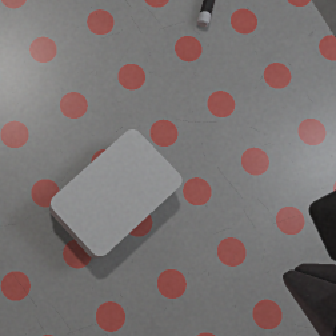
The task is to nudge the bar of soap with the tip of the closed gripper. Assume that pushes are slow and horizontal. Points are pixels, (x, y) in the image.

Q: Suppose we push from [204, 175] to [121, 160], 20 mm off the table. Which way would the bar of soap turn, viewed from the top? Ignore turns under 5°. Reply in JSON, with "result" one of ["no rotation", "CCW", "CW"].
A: {"result": "CCW"}
